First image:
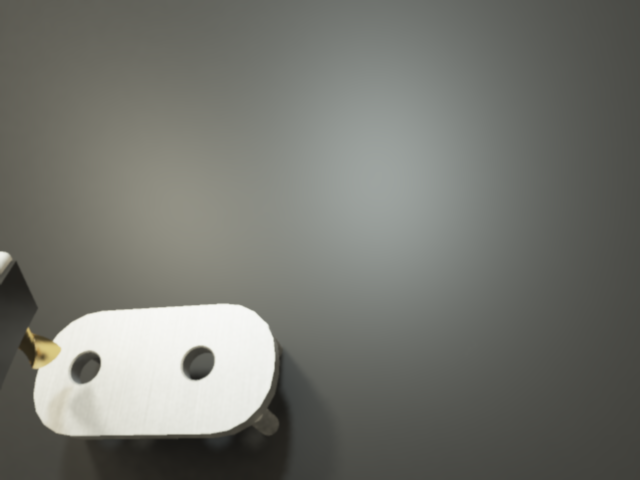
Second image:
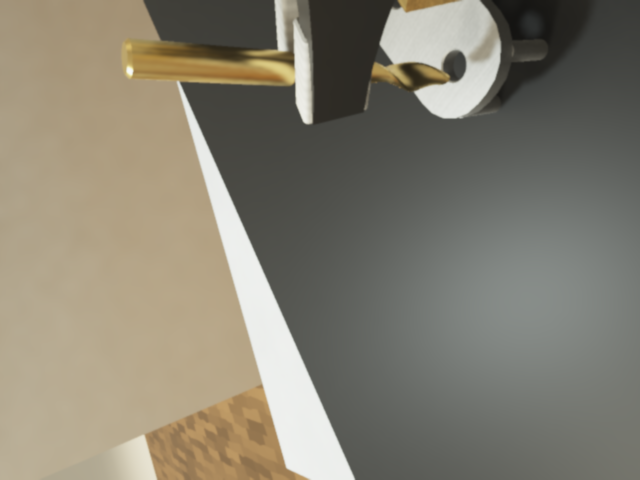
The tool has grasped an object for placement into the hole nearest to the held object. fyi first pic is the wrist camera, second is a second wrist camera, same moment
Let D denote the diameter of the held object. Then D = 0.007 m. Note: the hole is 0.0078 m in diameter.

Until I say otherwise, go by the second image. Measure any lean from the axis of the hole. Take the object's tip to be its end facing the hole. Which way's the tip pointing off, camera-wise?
Toward the camera.
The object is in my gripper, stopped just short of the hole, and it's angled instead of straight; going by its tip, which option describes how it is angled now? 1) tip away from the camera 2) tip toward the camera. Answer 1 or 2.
2
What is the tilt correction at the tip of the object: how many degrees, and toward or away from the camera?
5.2° away from the camera
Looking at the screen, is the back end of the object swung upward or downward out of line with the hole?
upward
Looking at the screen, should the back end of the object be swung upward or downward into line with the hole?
downward
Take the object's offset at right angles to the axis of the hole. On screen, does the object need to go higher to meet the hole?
Yes
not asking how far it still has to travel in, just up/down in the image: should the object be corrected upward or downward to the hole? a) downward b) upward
b
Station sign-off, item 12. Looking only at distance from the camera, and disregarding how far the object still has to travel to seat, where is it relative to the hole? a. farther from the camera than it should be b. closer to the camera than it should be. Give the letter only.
b
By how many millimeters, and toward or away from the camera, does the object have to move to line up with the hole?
3.0 mm away from the camera.
